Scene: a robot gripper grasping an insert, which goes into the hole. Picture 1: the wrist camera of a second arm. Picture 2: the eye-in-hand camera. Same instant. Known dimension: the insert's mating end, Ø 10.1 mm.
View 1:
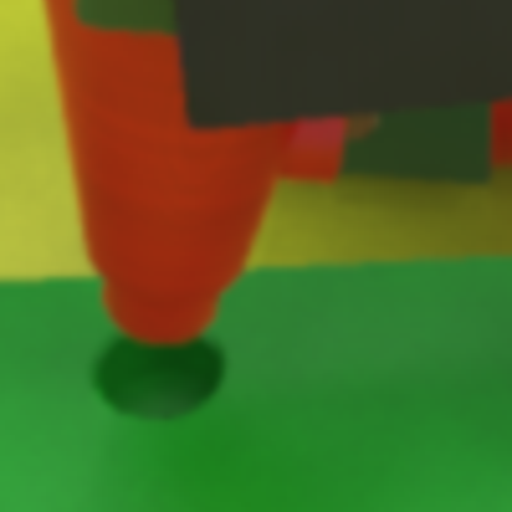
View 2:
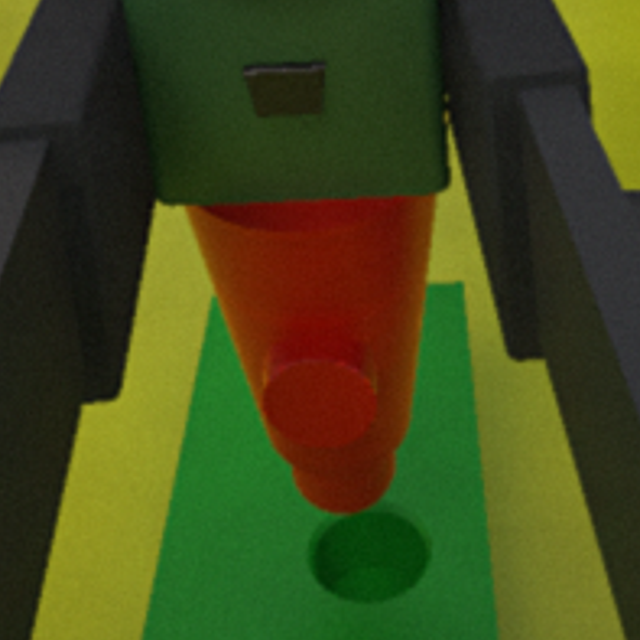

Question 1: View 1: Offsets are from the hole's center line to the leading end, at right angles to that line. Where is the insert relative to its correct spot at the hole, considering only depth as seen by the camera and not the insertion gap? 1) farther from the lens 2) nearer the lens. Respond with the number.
2

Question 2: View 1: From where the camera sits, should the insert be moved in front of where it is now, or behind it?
behind
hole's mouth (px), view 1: (158, 367)
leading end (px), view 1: (160, 303)
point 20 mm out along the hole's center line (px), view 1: (135, 210)
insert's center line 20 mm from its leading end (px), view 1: (178, 129)
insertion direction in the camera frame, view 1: [0.04, 0.58, 0.81]
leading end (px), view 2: (344, 469)
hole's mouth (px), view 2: (369, 549)
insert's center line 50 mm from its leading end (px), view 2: (293, 28)
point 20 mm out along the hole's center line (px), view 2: (349, 369)
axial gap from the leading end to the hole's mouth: 10.1 mm
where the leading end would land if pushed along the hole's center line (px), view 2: (354, 559)
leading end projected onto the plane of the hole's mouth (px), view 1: (170, 378)
